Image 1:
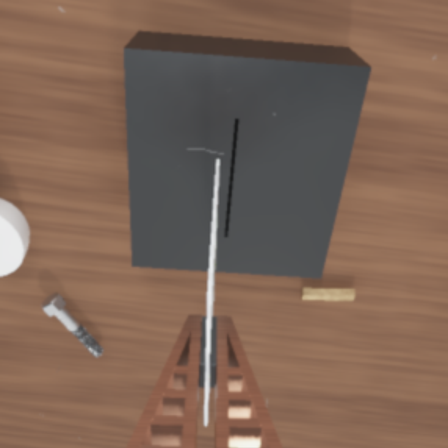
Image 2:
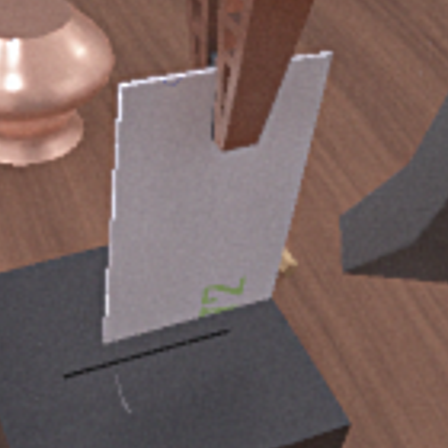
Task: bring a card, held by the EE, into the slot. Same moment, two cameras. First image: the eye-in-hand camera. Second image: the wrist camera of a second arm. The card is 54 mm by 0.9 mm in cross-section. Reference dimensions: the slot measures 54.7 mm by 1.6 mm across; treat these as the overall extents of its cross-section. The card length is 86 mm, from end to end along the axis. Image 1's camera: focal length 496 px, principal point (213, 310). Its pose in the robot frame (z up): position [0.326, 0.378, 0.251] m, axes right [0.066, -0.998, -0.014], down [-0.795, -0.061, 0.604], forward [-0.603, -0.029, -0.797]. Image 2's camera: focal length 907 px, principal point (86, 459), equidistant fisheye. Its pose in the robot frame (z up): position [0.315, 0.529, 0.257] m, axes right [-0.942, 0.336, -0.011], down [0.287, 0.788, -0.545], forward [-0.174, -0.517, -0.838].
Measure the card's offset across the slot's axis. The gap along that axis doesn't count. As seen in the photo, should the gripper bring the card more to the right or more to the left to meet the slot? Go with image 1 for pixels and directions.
It should bring it more to the right.
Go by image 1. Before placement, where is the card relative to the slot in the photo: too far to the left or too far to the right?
It's too far to the left.
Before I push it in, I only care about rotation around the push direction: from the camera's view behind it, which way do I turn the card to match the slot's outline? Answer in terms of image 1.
Clockwise
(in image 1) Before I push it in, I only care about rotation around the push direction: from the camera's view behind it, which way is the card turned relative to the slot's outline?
Counterclockwise
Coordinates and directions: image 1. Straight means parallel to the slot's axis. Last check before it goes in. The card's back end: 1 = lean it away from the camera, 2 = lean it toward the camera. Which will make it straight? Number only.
2
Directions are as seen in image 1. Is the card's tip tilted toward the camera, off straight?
Yes.
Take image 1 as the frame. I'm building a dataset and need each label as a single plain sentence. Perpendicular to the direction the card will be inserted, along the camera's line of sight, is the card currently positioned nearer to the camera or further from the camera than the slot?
It is positioned further from the camera.
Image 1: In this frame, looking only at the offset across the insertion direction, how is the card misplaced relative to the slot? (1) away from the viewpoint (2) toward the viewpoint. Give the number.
1
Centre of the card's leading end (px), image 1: (215, 220)
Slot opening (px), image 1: (231, 182)
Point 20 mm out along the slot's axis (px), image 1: (231, 202)
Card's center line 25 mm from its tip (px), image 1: (213, 252)
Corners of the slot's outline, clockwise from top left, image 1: (234, 120), (238, 120), (227, 236), (224, 235)
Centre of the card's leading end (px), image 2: (189, 318)
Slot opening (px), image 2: (148, 353)
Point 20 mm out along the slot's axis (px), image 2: (151, 309)
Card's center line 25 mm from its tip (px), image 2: (200, 257)
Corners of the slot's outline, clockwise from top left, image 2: (65, 374), (225, 329), (228, 333), (67, 378)
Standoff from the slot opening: 18.2 mm
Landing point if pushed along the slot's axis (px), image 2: (185, 358)
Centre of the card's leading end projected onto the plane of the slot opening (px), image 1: (216, 202)
